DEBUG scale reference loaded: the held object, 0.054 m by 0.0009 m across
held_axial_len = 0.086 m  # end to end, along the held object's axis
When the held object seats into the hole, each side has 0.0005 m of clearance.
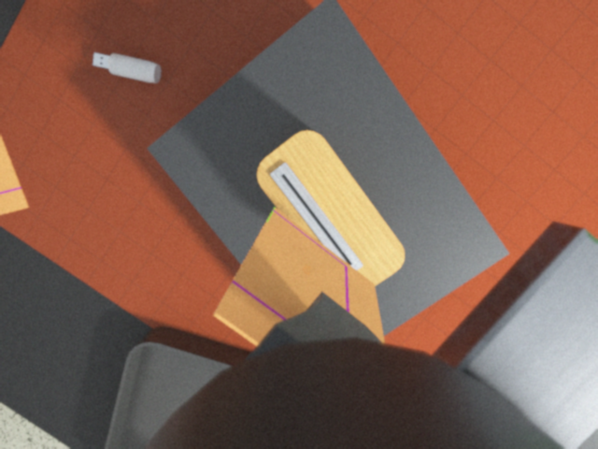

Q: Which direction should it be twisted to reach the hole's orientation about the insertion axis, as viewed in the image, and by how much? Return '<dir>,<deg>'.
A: clockwise,14

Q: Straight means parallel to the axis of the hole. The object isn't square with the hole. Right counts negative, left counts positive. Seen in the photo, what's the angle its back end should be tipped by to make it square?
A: -2°

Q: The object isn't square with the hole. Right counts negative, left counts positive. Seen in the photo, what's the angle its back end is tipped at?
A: 2°

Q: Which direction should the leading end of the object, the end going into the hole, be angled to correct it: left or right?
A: left

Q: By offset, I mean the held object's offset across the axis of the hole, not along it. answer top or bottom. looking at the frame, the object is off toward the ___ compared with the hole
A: bottom

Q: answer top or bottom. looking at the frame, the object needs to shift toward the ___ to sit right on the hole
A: top

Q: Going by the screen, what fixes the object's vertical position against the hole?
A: Bring it higher

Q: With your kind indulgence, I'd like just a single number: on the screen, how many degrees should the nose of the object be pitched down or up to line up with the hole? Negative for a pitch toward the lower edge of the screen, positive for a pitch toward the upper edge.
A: -6°

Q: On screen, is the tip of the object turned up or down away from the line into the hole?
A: up

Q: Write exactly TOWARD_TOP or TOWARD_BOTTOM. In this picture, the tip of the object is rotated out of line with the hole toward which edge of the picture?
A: TOWARD_TOP

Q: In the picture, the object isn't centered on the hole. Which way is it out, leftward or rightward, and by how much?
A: Rightward, 3 mm
